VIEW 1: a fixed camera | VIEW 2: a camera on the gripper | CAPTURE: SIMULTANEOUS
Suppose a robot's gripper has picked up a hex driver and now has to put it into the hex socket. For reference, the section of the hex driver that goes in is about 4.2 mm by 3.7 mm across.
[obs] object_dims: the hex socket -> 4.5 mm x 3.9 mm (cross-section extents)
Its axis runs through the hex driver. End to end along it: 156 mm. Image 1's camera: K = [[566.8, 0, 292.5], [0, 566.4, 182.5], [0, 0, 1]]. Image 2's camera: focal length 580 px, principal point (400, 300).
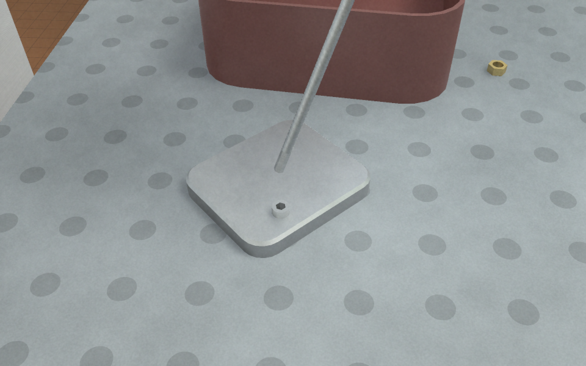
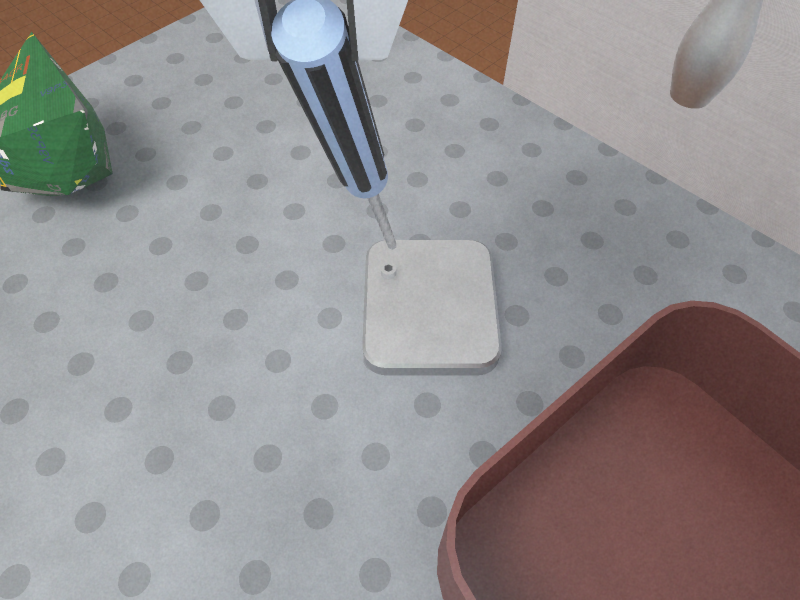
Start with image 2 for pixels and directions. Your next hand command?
Tilt the hex driver's top 6° right and 22° away from the camera, pivoting on its tip. Shift the hex driver 2.1 mm left and 1.0 mm away from the camera. Then slide it straight in.
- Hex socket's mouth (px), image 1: (280, 206)
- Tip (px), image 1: (278, 170)
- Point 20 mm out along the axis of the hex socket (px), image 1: (279, 172)
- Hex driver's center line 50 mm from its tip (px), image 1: (322, 61)
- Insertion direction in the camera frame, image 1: [0.01, 0.72, 0.69]
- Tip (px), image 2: (392, 245)
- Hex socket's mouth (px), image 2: (388, 268)
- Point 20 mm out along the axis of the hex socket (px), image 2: (387, 242)
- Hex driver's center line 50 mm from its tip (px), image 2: (377, 208)
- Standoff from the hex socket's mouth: 18.7 mm
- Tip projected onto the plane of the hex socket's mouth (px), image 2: (392, 269)
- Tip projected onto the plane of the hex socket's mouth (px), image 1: (279, 202)
